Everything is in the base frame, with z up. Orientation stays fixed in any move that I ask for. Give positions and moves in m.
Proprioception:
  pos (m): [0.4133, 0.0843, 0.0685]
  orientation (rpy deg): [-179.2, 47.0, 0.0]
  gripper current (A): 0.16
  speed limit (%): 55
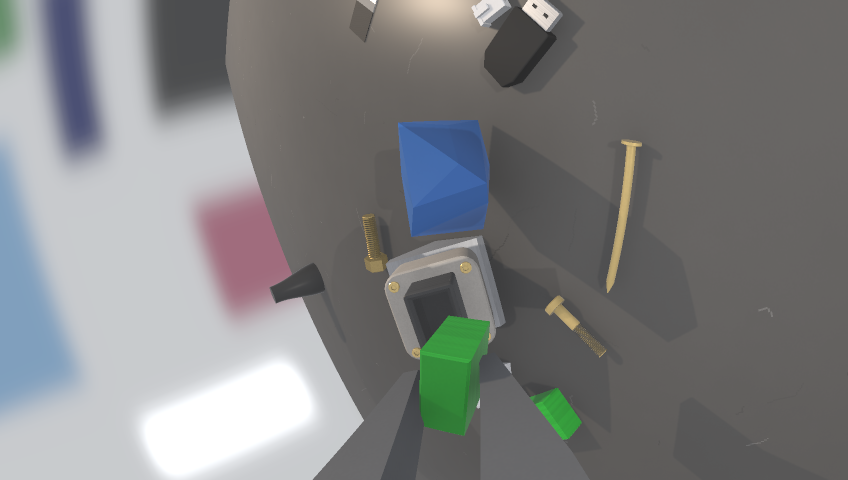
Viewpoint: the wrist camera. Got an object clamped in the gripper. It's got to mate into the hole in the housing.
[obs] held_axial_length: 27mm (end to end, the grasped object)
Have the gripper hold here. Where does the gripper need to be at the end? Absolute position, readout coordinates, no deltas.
[0.4133, 0.0843, 0.0685]
